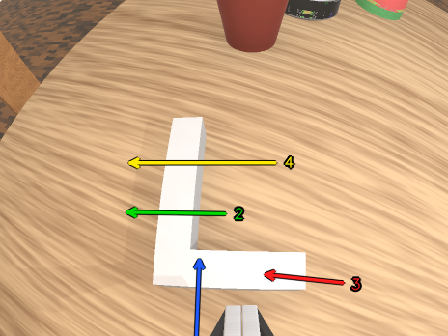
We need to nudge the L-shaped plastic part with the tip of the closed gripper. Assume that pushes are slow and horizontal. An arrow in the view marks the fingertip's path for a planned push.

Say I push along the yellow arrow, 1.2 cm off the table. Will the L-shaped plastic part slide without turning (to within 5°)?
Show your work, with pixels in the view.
The push goes from [275, 162] to [130, 163].
In the view, it goes mostly left.
The center of mass is at [204, 223].
The push's line passes above the center of mass.
Pushing left, above the center of mass, turns it counterclockwise.
Answer: No
